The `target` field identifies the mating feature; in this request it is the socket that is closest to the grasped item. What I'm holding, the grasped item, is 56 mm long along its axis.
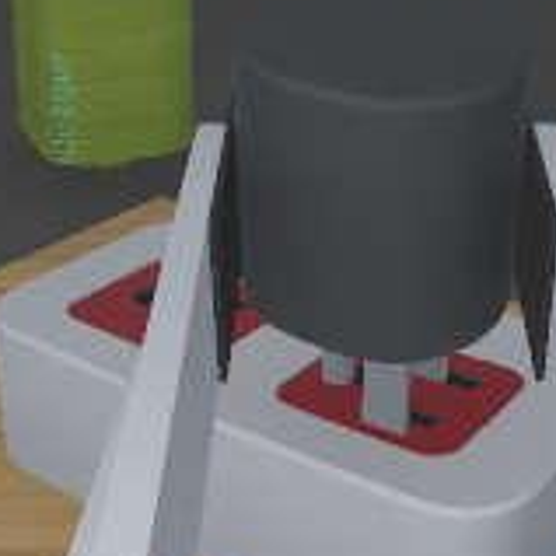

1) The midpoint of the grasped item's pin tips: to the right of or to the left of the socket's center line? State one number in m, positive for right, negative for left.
-0.0043

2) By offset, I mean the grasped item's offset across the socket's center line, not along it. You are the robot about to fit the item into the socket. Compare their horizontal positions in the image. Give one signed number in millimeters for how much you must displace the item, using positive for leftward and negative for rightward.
-4.3 mm

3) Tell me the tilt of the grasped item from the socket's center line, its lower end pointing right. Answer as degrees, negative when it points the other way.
0

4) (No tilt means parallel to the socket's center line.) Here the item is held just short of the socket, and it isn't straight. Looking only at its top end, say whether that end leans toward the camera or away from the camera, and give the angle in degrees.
Toward the camera, 10°

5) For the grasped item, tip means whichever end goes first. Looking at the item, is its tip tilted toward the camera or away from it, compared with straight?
away

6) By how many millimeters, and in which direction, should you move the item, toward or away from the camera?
7.8 mm away from the camera

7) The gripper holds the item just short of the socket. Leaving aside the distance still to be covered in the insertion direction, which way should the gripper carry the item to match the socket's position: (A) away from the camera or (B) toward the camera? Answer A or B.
A

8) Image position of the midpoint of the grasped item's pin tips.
(373, 389)

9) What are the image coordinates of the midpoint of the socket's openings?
(402, 386)

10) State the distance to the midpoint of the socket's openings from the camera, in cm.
18.9 cm

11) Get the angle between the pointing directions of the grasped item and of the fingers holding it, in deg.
88 degrees

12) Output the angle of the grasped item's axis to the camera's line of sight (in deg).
49 degrees

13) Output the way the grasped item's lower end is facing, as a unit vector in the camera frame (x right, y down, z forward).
[-0.01, 0.90, 0.43]

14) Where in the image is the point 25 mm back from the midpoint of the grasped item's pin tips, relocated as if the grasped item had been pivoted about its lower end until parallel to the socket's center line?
(377, 232)
